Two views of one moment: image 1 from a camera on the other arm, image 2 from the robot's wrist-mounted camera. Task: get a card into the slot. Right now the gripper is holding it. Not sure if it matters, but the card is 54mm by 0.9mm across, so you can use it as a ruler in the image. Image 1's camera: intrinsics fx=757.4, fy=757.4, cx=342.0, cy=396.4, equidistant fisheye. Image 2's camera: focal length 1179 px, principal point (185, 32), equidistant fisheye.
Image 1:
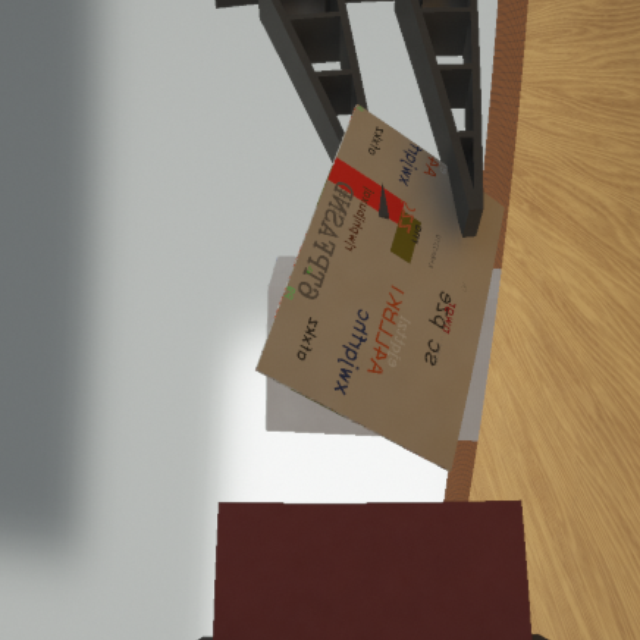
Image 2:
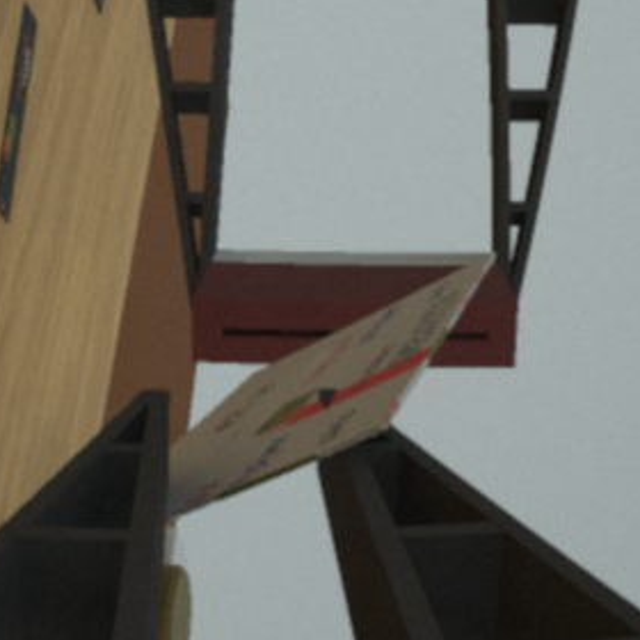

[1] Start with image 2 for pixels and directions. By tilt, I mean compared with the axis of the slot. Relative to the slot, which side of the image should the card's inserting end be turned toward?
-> Left

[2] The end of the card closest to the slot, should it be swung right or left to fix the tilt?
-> It should be swung left.

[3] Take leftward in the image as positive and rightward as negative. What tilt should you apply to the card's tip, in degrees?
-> 15.4°

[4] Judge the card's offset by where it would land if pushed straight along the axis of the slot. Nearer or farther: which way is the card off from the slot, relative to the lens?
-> Nearer

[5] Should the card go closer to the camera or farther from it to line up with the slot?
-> Farther

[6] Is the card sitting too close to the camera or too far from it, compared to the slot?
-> Too close

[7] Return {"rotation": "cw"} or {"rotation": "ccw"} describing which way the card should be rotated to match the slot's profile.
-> {"rotation": "cw"}

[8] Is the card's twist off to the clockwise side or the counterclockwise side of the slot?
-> counterclockwise

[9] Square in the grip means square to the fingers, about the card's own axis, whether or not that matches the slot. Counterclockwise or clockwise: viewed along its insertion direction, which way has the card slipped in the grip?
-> It has slipped counterclockwise in the grip.

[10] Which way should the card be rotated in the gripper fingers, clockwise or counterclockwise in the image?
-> Clockwise

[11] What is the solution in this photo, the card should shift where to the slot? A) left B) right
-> A

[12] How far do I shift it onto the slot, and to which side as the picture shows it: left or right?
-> 3.2 mm to the left
